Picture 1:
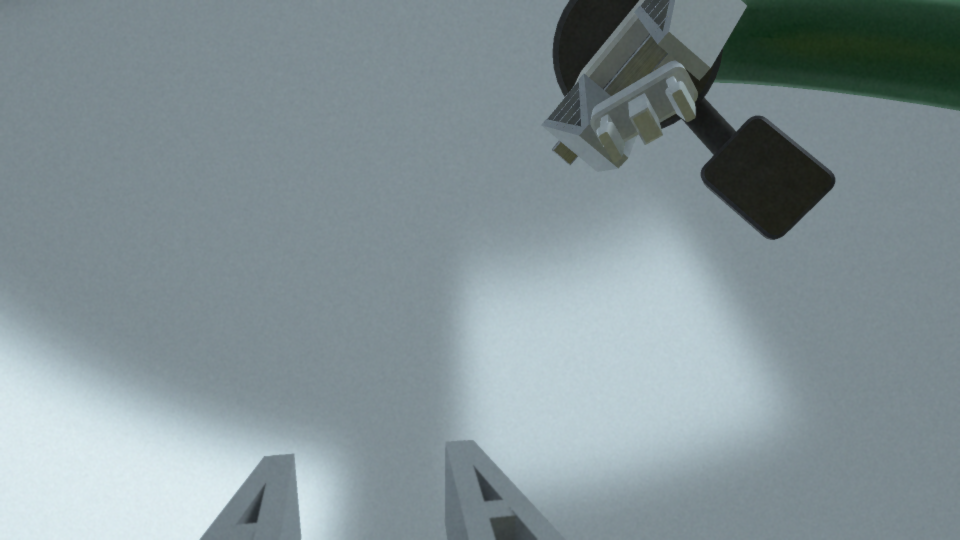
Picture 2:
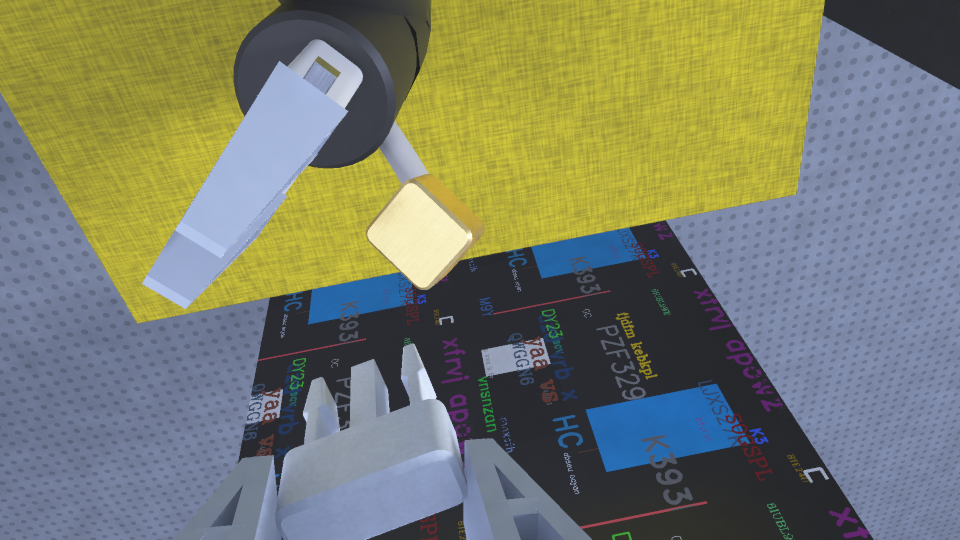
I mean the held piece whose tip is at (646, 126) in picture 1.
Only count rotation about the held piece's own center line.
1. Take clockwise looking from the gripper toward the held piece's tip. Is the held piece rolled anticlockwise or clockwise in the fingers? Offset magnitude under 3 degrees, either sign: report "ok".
anticlockwise
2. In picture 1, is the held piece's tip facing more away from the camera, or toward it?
toward
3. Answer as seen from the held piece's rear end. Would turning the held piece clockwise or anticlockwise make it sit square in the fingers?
clockwise
